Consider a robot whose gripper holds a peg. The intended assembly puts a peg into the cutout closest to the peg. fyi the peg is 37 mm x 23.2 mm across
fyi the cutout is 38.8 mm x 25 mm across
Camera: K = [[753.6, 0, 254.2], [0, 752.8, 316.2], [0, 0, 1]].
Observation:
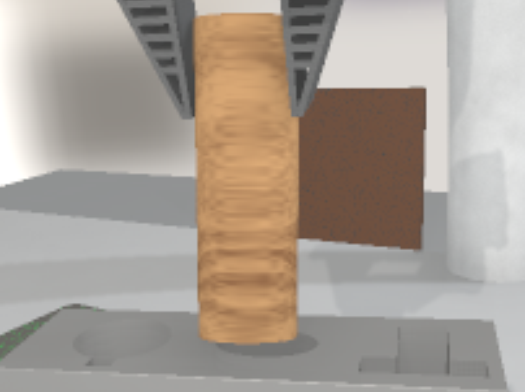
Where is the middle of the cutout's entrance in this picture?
(266, 342)
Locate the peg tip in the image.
(247, 336)
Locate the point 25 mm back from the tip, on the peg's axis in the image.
(247, 270)
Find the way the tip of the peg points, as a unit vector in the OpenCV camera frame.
[0.00, 0.98, 0.20]
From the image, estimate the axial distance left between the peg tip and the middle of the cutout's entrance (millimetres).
2.4
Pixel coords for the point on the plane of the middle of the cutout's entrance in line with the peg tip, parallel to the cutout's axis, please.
(248, 342)
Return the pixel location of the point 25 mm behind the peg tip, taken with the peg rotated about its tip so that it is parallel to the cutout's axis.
(243, 273)
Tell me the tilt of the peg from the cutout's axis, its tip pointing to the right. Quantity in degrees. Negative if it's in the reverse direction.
-3.3
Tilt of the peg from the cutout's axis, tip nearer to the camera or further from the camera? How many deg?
10.3° nearer
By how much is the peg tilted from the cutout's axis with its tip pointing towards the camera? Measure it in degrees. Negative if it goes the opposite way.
10.3
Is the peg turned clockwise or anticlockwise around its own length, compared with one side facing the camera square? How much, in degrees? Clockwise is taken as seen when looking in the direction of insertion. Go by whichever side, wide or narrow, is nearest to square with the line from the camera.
0.9° clockwise
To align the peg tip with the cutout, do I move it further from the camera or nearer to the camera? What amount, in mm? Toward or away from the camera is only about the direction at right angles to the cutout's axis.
Can't tell exactly from this view: probably between 6.0 mm nearer and 5.0 mm further. A closer look or another angle would help.
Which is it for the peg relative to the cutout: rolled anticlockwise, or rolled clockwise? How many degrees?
12.0° anticlockwise
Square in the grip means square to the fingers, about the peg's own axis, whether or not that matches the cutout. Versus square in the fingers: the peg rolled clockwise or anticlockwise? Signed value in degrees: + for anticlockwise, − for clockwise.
16.4
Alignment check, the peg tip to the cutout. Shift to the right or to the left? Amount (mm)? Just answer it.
6.9 mm right
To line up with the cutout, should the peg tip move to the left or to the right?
right
